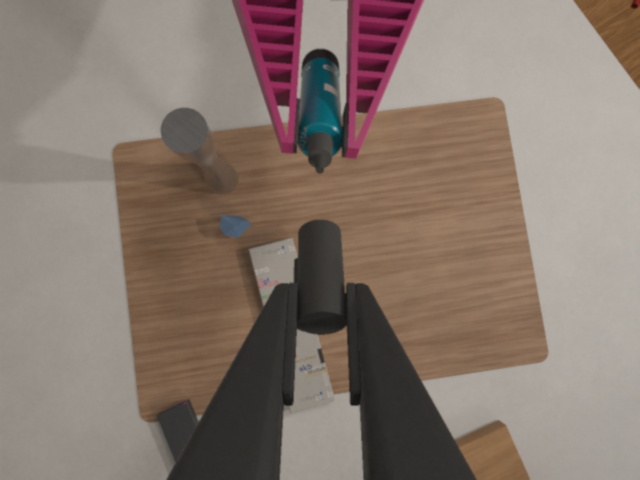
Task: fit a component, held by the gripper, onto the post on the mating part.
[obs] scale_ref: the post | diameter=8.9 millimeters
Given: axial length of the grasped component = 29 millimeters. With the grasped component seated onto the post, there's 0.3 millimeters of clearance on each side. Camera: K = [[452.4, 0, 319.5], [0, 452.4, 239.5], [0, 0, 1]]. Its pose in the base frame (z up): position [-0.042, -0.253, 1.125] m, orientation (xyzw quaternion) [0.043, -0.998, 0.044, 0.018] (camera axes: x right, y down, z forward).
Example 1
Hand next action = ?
Swing the component's rear end 5° toward the viewer, pivoting on its leading end. Shift the component 2.6 mm toward the viewer. Then push it straight on.
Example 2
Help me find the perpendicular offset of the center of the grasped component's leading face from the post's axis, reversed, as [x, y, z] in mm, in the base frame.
[0.2, -1.6, 2.1]
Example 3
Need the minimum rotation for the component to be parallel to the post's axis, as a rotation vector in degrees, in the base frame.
[4, 1, -2]
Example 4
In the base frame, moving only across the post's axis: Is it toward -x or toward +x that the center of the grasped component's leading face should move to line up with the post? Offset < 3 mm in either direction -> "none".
none
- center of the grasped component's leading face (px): (319, 232)
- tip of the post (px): (319, 170)
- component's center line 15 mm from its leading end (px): (320, 276)
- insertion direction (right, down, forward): [0.00, -0.74, 0.67]
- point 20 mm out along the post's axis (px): (319, 214)
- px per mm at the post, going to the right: 3.1
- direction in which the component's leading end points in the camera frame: [-0.03, -0.79, 0.61]
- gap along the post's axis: 24.8 mm
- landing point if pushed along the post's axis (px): (319, 176)
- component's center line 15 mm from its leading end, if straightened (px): (319, 273)
